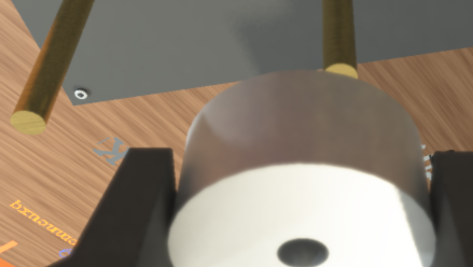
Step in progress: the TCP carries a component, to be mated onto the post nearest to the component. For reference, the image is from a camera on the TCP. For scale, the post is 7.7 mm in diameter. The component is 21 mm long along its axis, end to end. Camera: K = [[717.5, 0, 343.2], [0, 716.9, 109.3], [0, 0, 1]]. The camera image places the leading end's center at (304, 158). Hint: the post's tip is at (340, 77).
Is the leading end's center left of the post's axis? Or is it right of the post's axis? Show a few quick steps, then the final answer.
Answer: Leading end at (304, 158), post at (340, 77)
Gap along the axis ≈ 29.7 mm
Pushed straight on, it lands at (306, 55)
Its miss has a component of 33.8 px left
Scale that way ≈ 4.63 px/mm
Offset = 33.8 / 4.63 = 7.3 mm
Answer: left

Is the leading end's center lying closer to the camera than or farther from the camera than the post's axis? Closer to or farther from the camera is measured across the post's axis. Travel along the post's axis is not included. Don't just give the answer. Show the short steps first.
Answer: Leading end at (304, 158), post at (340, 77)
Gap along the axis ≈ 29.7 mm
Pushed straight on, it lands at (306, 55)
Its miss has a component of 22.2 px closer to the camera
Scale that way ≈ 3.55 px/mm
Offset = 22.2 / 3.55 = 6.3 mm
Answer: closer
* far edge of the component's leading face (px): (307, 229)
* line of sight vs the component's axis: 47 deg
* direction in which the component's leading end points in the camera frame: [-0.03, -0.69, 0.73]
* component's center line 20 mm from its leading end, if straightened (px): (303, 248)
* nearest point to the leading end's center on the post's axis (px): (344, 179)
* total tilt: 0 deg
